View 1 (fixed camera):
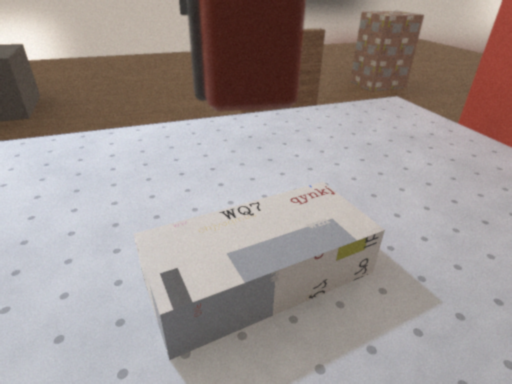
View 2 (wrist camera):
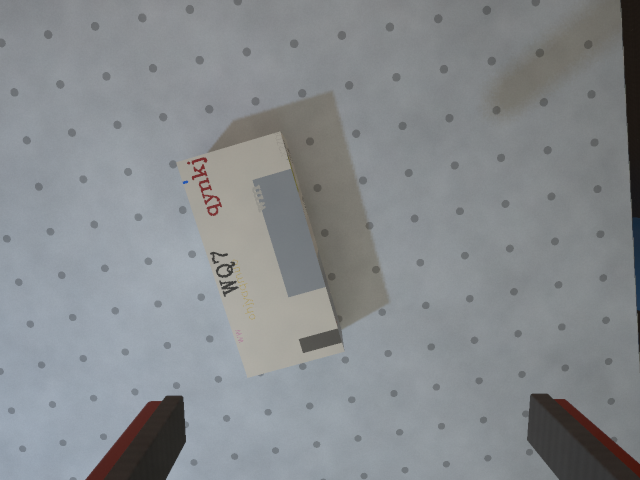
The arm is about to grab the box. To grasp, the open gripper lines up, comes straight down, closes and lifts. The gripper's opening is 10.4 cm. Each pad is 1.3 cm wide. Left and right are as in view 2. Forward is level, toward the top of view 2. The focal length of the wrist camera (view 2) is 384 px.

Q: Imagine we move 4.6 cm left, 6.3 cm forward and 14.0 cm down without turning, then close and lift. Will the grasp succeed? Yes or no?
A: Yes

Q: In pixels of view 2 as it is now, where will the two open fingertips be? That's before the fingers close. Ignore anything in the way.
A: [185, 198] and [346, 197]

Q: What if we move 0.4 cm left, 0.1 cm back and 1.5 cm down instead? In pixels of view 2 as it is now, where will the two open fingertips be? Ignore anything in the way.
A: [189, 395] and [491, 393]

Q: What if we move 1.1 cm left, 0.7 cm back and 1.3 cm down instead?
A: [167, 416] and [474, 415]
